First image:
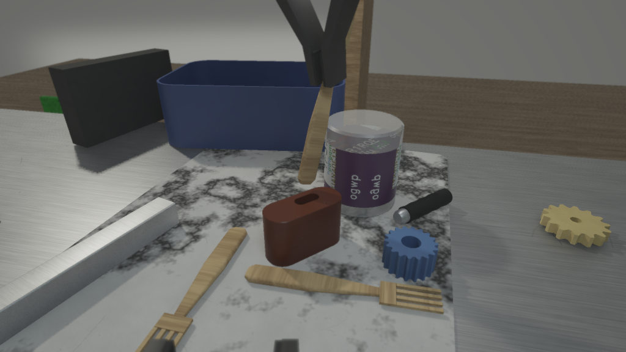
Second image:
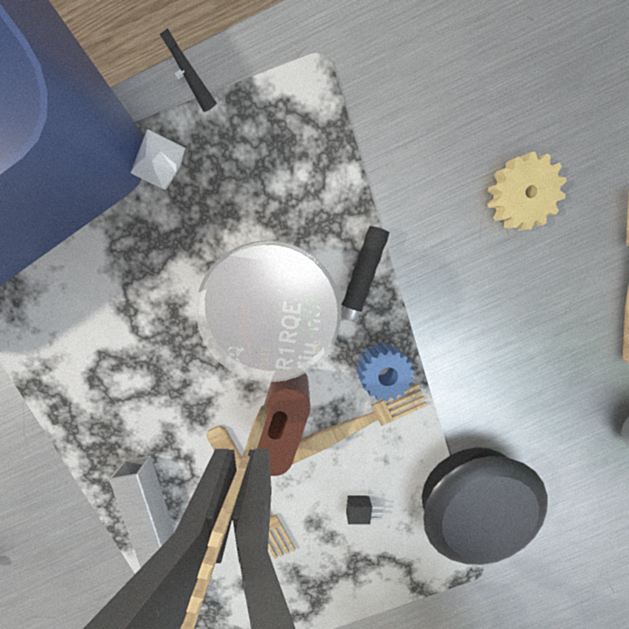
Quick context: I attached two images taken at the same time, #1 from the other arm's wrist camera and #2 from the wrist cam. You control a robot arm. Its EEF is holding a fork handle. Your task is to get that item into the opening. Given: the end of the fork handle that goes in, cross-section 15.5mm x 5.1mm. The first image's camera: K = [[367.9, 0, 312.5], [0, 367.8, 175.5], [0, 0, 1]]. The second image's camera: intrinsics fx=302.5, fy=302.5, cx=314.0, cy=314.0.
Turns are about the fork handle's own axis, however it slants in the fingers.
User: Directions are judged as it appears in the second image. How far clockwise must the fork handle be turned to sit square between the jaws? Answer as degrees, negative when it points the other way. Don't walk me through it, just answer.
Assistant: -17

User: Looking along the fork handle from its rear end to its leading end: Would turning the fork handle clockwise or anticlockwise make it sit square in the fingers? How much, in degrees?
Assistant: 17° anticlockwise

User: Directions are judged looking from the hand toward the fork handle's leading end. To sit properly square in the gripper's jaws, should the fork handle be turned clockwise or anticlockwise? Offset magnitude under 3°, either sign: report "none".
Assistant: Anticlockwise
